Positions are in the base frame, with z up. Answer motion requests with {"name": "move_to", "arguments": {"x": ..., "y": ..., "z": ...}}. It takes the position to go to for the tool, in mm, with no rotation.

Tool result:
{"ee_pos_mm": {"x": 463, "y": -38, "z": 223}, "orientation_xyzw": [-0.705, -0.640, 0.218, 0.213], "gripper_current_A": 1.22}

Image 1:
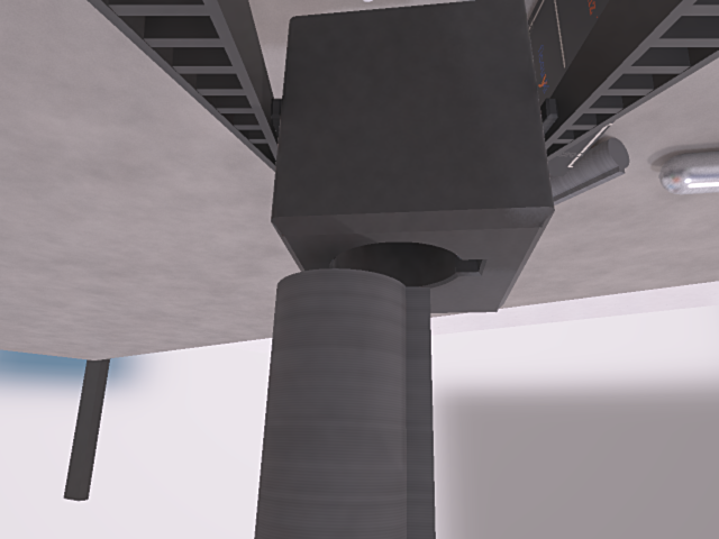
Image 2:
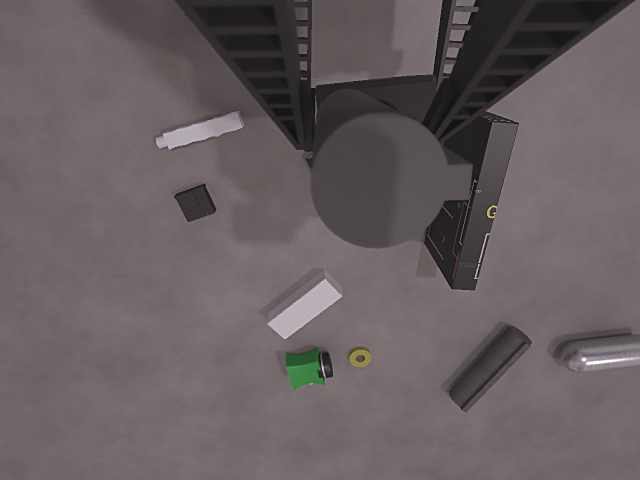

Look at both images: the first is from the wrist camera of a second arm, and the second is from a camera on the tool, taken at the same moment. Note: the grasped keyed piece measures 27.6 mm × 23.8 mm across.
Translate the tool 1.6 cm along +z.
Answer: {"name": "move_to", "arguments": {"x": 463, "y": -38, "z": 239}}
